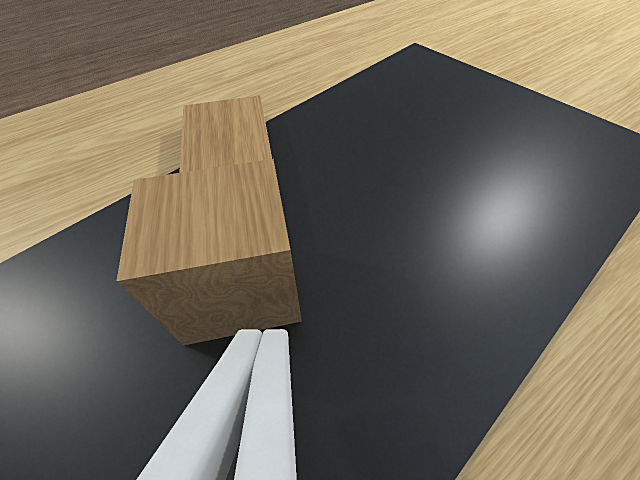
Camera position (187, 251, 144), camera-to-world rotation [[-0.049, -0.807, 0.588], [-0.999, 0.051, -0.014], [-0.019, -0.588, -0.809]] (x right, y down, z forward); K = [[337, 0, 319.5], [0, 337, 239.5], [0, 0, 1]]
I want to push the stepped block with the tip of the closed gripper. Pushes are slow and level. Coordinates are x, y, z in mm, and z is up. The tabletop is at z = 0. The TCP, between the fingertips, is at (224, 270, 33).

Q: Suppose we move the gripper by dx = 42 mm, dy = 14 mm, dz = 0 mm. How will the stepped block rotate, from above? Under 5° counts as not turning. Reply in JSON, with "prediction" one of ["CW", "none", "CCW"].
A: {"prediction": "none"}
